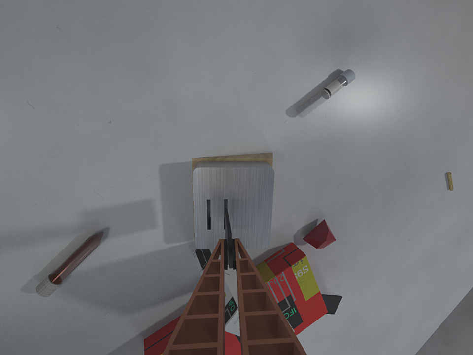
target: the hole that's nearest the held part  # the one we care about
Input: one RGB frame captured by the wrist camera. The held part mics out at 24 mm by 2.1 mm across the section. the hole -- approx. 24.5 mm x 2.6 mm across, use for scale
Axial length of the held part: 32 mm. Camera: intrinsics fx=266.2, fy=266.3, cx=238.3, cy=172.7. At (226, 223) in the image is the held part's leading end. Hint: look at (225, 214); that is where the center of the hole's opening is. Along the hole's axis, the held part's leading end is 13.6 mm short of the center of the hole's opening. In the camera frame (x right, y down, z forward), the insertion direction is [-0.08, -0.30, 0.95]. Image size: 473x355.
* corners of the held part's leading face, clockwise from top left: (224, 207), (227, 207), (228, 238), (225, 238)
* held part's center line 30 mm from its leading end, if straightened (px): (227, 247)
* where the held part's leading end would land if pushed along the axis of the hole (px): (225, 214)

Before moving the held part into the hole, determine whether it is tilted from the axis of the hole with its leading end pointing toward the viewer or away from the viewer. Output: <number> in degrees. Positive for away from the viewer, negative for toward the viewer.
-2

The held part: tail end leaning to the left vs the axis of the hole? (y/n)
no
